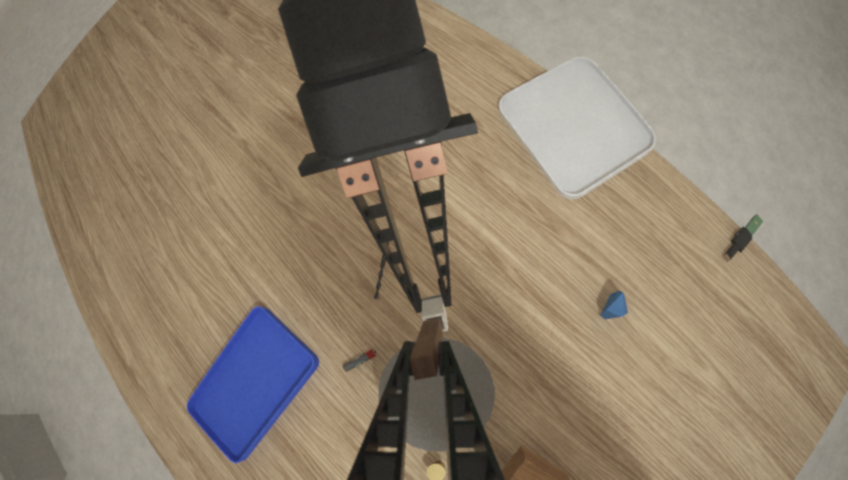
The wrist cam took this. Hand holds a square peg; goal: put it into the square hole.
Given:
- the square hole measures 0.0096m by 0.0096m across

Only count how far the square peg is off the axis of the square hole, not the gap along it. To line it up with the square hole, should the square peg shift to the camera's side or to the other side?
the other side

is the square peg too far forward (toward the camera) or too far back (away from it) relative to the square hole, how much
too far forward, 6.6 mm

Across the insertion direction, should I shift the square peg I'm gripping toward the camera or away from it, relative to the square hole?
I should shift it away from the camera.

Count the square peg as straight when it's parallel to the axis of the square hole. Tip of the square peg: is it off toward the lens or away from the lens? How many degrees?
Away from the lens, 19.2°

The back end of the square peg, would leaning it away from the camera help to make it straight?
Yes

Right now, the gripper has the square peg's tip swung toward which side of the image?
Right

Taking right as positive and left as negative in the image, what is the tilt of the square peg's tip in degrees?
3.8°

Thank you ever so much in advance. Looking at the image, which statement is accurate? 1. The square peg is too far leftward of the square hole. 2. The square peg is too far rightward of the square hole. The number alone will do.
1

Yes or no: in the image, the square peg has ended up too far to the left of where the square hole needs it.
Yes

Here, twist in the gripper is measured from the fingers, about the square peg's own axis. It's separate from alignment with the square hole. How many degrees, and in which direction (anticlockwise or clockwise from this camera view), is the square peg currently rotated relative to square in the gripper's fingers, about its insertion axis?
12.9°, anticlockwise
